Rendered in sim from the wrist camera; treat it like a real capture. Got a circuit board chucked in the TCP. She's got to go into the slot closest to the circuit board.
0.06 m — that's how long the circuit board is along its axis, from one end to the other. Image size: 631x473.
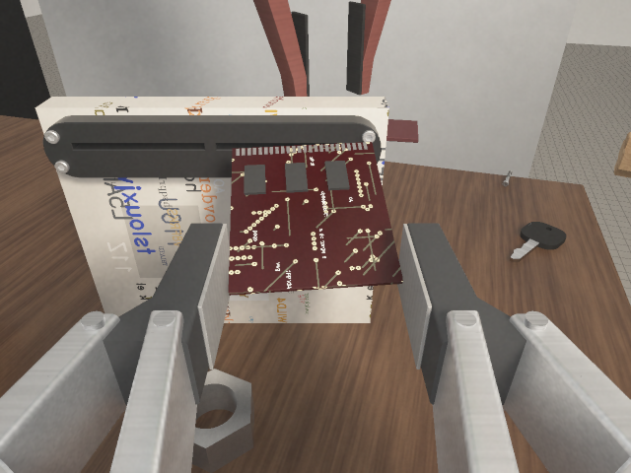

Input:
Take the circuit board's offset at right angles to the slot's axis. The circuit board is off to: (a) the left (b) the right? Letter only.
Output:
b
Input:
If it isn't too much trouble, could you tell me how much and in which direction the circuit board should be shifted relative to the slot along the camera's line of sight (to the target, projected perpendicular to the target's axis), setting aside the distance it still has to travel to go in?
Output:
6.4 mm away from the camera
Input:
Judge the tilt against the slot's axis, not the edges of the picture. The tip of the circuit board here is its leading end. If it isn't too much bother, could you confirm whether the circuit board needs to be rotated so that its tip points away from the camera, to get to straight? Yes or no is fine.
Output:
Yes
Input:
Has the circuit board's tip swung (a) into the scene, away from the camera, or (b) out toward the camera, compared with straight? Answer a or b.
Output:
b
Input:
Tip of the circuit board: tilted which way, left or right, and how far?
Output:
7° to the left
